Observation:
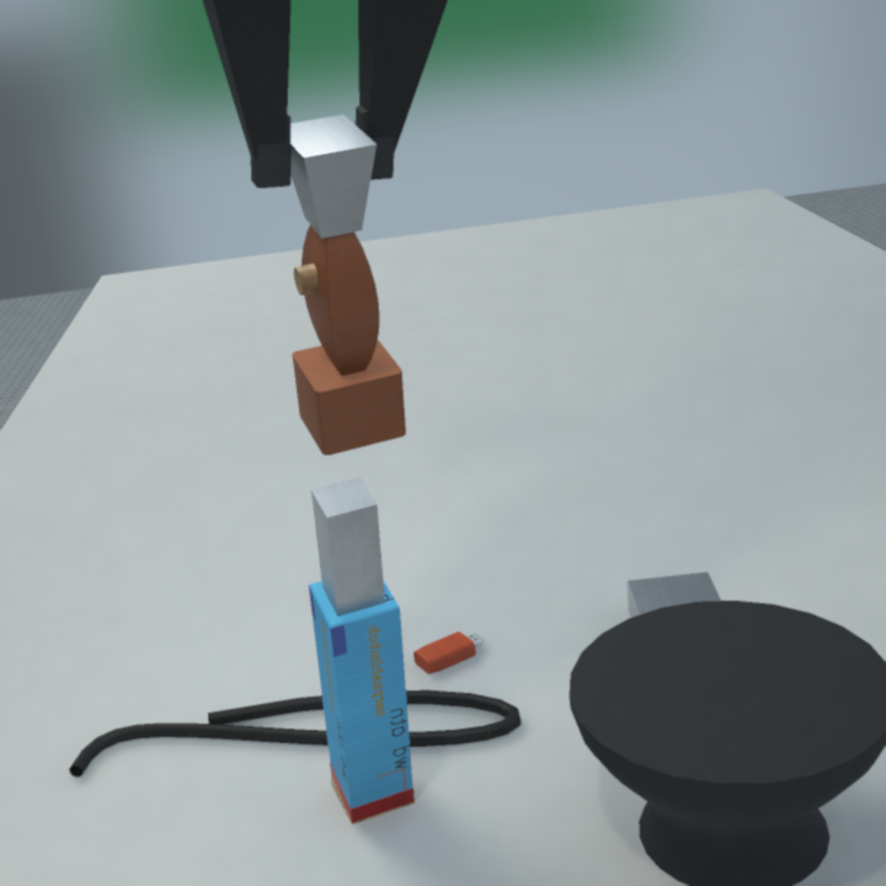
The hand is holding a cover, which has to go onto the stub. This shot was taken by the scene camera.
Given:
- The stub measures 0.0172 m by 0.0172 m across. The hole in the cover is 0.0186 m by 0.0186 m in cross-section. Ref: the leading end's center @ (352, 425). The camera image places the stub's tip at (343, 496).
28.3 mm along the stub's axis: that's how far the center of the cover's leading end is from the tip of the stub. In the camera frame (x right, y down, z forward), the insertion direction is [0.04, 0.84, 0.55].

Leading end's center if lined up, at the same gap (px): (336, 424)
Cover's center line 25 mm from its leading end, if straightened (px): (346, 355)
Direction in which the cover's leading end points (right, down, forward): [0.04, 0.84, 0.55]
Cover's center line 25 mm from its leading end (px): (345, 355)
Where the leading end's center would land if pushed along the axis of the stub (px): (358, 497)
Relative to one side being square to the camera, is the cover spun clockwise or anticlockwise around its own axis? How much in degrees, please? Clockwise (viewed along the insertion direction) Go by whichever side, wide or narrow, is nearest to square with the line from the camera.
16° anticlockwise
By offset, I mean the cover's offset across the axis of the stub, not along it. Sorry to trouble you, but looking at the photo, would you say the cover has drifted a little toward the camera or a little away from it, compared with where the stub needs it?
toward
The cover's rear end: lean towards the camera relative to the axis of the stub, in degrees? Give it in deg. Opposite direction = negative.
0
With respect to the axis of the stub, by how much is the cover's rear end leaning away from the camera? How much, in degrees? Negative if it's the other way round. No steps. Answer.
0
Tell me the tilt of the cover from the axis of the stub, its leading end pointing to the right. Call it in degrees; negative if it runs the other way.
0
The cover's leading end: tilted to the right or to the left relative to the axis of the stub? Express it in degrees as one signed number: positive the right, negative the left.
0
